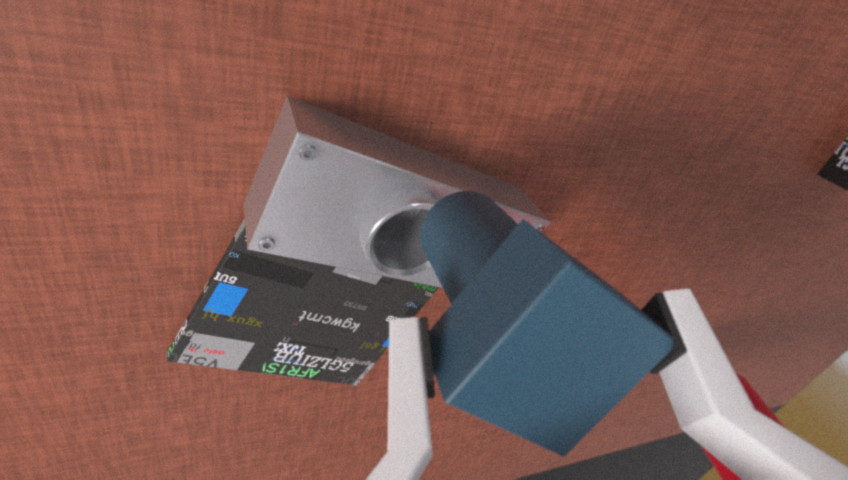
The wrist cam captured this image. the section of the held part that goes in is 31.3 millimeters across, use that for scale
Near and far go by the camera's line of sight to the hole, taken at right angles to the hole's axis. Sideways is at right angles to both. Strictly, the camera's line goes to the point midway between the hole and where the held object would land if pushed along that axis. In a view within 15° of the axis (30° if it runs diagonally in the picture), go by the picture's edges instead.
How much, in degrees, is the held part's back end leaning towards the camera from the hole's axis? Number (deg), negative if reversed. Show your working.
Tip at (462, 232)
50 mm back along its center line: (518, 306)
If it were straight, that would be at (532, 337)
The difference has a component of 27.4 px nearer to the camera
At about 1.97 px/mm, that's 27.4 / 1.97 = 13.9 mm
Its back end leans asin(13.9 / 50) = 16° that way, so its tip points further from the camera
Answer: 16

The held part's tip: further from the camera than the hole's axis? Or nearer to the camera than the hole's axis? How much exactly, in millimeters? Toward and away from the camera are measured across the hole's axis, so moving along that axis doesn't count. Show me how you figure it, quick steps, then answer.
Tip at (462, 232), hole at (412, 243)
Gap along the axis ≈ 20.5 mm
Pushed straight in, it lands at (442, 200)
Its miss has a component of 22.0 px nearer to the camera
Scale that way ≈ 1.84 px/mm
Offset = 22.0 / 1.84 = 12.0 mm
Answer: nearer, 12.0 mm

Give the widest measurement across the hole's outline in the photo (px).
77 px

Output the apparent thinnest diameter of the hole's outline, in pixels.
56 px

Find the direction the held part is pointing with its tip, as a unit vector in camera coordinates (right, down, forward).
[-0.22, -0.41, 0.89]

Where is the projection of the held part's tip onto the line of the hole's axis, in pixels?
(428, 276)
